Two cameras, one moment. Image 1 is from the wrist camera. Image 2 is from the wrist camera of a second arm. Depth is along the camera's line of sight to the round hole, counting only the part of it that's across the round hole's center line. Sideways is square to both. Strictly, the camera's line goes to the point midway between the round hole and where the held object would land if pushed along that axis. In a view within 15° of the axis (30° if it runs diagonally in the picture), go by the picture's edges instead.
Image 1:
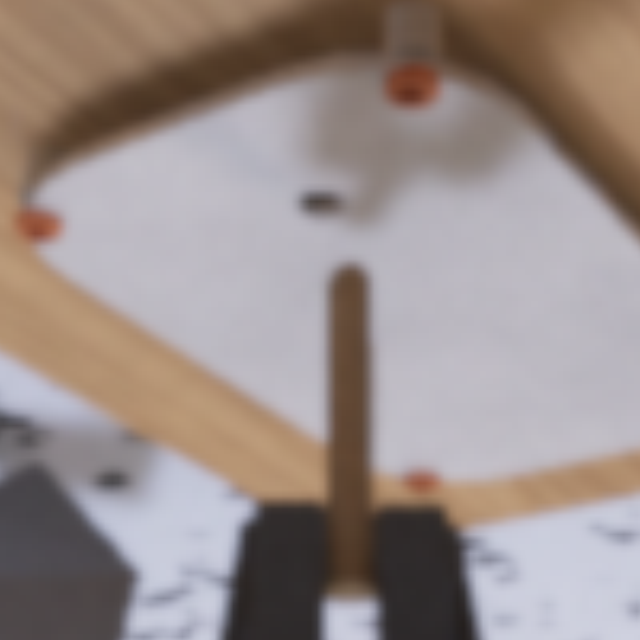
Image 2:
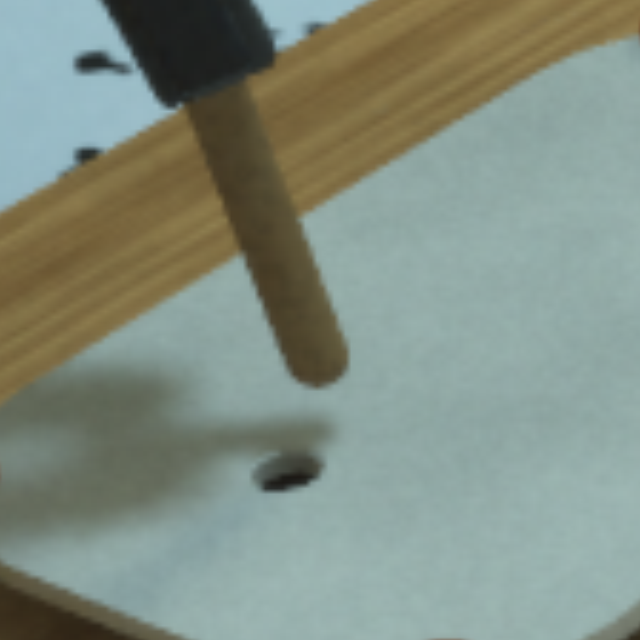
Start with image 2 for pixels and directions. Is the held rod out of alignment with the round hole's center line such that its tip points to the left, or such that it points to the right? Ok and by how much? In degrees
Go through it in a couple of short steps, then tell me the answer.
Tip at (326, 381)
20 mm back along its center line: (235, 145)
If it were straight, that would be at (272, 140)
The difference has a component of 36.4 px to the left
At about 15.35 px/mm, that's 36.4 / 15.35 = 2.4 mm
Its back end leans asin(2.4 / 20) = 7° that way, so its tip points to the right
Answer: right, 7°
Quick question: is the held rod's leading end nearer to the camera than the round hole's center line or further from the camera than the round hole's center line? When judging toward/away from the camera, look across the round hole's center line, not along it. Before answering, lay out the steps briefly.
Image 2: tip at (326, 381), round hole at (285, 469)
Image 1: tip at (349, 267), round hole at (321, 205)
Let g be the gap along the axis, d the offset away from image 2's camera, and s the offset to the right in image 2
s ≈ 4.0 mm
In image 2 it looks 5.6 mm out along the axis: 0.84 g + 0.55 d = 5.6
In image 1 it looks 3.2 mm across the axis (right is positive): 1.0 d - 0.04 s = 3.2
Solving: g = 4.5 mm, d = 3.4 mm
Answer: further
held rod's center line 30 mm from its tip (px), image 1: (350, 537)
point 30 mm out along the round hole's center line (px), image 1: (305, 486)
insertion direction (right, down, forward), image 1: [0.05, -0.83, 0.55]
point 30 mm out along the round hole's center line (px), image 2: (199, 104)
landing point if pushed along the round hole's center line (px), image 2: (337, 433)
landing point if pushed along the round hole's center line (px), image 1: (351, 229)
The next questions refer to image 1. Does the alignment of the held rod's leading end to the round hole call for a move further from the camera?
no
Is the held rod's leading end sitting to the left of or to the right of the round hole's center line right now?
right
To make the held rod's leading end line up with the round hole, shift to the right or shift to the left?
left
